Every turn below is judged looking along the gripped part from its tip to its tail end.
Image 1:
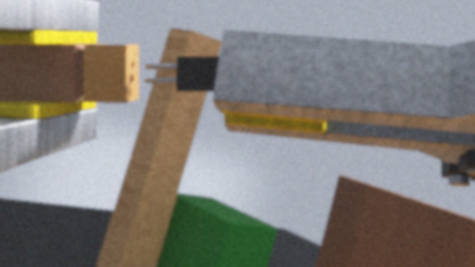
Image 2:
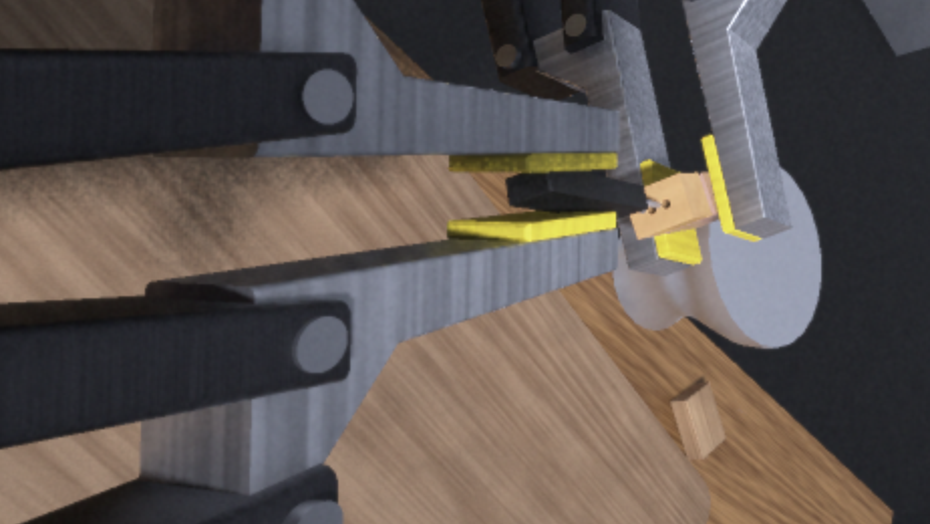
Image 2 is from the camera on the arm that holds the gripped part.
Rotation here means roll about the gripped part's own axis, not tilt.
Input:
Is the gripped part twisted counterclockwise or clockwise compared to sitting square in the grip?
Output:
clockwise
